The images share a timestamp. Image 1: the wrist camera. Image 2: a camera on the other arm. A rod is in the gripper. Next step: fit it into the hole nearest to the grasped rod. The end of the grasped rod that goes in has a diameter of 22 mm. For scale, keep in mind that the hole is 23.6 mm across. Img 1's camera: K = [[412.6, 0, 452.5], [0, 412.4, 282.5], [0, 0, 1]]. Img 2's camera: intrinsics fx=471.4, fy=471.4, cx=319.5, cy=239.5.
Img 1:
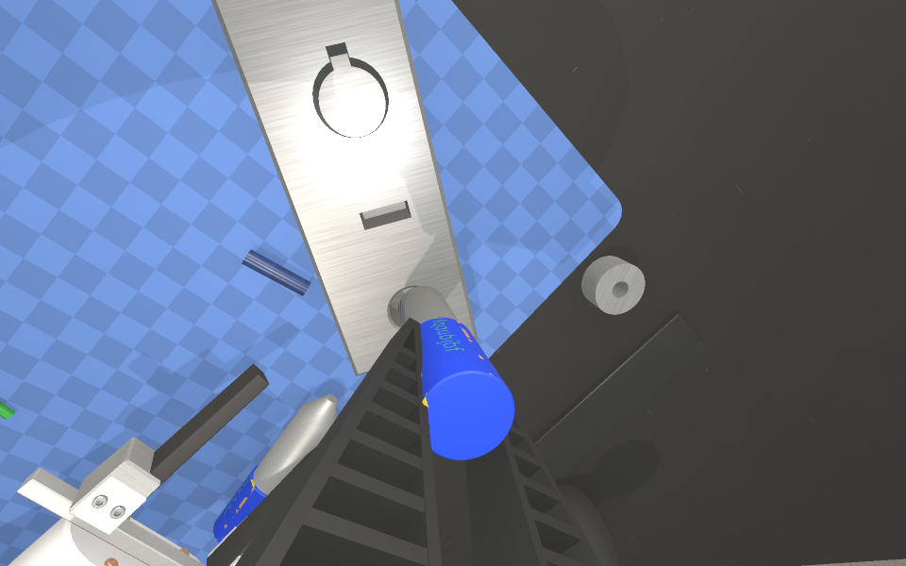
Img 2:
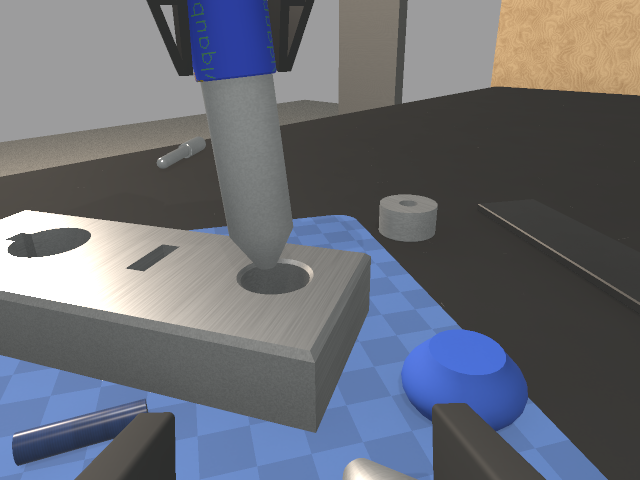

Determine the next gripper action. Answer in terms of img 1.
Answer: Tilt the rod's rear end 6.3° away from the camera, pivoting on its tip. Move the rod 3.7 mm left and 4.5 mm away from the camera. Then guide it straight in.
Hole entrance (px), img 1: [413, 310]
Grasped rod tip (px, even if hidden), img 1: [419, 301]
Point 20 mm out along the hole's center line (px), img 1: [419, 328]
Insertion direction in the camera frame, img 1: [-0.20, -0.34, 0.92]
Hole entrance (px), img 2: [275, 275]
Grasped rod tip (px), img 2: [267, 265]
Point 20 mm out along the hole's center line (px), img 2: [272, 220]
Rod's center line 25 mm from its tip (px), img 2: [255, 196]
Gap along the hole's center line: 1.2 mm
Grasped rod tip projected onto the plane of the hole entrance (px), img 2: [267, 268]
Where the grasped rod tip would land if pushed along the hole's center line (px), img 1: [418, 300]
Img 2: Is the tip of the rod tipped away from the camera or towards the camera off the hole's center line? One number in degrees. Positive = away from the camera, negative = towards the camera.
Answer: -3.6
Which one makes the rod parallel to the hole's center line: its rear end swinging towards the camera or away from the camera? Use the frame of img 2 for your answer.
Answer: Towards
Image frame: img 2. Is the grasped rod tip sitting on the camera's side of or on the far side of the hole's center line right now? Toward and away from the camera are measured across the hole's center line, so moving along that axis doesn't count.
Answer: Far side
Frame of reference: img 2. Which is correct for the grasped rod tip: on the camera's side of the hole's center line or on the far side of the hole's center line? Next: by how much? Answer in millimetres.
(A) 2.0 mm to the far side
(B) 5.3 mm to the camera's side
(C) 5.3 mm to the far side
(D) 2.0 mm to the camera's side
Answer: C
